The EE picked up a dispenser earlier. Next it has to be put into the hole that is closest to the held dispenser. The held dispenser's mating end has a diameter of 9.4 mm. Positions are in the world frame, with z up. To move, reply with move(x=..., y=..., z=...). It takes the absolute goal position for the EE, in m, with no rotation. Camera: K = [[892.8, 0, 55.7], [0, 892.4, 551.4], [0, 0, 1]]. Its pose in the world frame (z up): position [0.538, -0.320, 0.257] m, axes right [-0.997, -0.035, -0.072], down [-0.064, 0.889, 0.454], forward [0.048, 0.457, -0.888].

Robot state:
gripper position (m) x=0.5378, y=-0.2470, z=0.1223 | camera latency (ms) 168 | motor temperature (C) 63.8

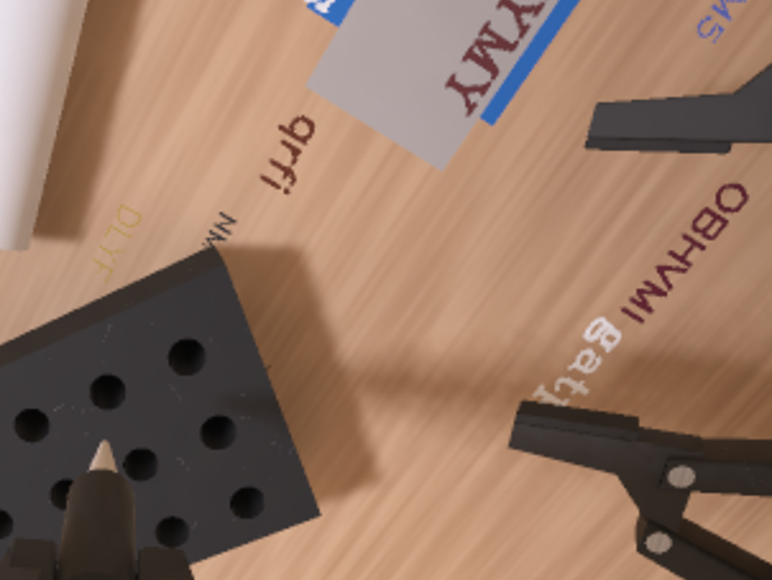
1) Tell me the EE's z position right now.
0.1223
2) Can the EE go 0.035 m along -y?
move(x=0.5378, y=-0.2820, z=0.1223)
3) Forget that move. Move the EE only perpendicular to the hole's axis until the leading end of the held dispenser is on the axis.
move(x=0.5380, y=-0.2472, z=0.1223)
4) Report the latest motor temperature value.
63.8 C
